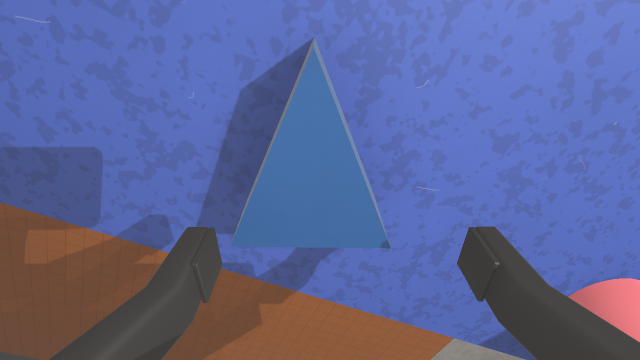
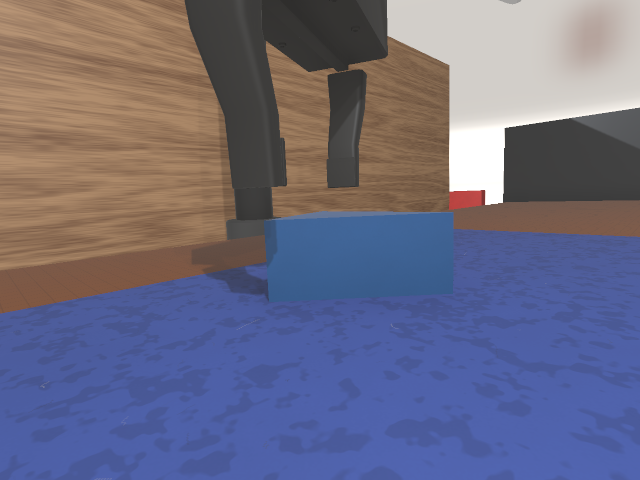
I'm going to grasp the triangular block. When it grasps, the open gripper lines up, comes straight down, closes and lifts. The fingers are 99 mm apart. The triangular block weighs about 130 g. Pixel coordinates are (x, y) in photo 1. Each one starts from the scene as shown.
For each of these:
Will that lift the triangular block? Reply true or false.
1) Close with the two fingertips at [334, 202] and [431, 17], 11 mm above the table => false
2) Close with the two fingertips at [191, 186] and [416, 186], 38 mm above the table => true
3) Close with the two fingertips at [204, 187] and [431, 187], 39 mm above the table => true
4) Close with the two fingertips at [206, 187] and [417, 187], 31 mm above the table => true
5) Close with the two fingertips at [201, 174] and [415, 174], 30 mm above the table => true
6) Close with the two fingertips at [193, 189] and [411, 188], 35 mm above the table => true
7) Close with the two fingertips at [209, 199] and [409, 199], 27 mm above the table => true
